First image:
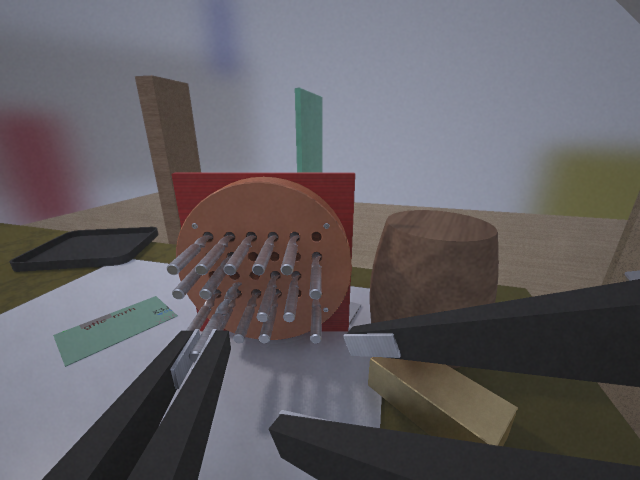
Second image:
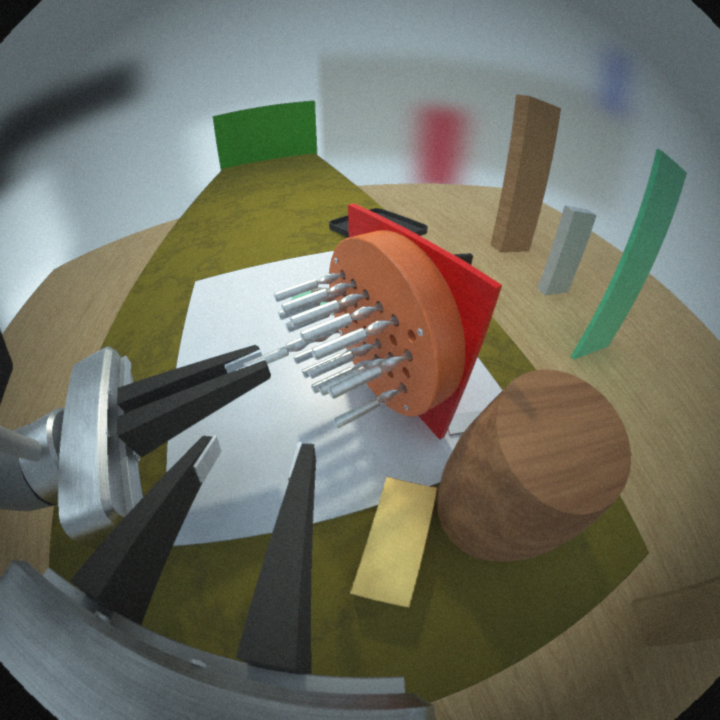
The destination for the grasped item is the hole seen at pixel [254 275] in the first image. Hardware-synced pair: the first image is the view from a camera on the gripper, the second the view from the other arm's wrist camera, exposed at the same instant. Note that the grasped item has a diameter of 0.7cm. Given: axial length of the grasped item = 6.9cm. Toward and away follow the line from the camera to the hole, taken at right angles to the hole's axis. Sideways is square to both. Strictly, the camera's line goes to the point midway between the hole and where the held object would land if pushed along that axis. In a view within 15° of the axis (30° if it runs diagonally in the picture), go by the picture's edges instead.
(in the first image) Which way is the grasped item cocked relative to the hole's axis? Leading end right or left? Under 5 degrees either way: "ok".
ok

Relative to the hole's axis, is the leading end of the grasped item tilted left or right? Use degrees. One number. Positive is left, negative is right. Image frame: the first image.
-0.4

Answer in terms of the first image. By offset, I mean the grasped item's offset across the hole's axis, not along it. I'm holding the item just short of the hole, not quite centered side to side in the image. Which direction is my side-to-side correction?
Rightward.

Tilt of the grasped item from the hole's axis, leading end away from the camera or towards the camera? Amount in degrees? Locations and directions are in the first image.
0.7 degrees away
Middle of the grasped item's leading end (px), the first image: x=237, y=284
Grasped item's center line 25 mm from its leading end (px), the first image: x=225, y=304
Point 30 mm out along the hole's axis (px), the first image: x=244, y=297
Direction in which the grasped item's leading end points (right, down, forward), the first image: [0.00, -0.34, 0.94]
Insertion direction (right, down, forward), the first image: [0.00, -0.36, 0.93]
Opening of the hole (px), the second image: x=365, y=331
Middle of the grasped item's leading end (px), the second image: x=337, y=330
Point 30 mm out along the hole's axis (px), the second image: x=328, y=346
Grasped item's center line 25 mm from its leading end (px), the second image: x=304, y=343
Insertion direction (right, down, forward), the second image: [0.84, -0.38, 0.38]
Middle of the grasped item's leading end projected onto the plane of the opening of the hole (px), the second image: x=360, y=321
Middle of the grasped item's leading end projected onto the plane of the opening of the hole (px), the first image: x=244, y=271

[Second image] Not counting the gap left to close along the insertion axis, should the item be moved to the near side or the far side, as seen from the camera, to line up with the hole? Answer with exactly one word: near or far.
near
